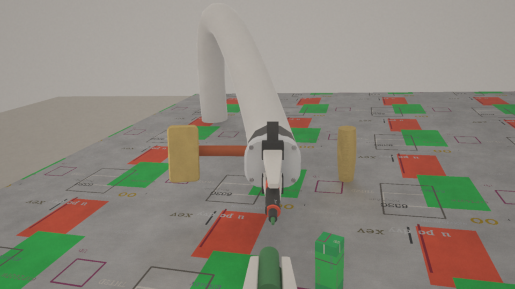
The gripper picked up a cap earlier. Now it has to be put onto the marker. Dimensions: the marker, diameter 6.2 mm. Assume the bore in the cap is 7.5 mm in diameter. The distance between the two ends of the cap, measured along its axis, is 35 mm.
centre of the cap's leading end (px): (269, 255)
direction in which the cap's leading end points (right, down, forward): [0.04, -0.22, 0.98]
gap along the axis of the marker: 2.91 cm
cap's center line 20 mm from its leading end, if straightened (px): (269, 280)
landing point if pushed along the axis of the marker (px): (269, 226)
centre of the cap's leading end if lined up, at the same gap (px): (273, 252)
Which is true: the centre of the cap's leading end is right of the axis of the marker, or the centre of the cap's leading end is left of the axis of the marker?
left
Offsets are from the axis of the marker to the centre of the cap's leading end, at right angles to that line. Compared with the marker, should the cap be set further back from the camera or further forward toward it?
Further forward
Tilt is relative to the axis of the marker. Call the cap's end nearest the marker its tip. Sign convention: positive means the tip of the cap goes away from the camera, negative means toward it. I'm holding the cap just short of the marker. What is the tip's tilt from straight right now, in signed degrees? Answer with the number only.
7
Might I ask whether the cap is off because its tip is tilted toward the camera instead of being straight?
No
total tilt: 7°
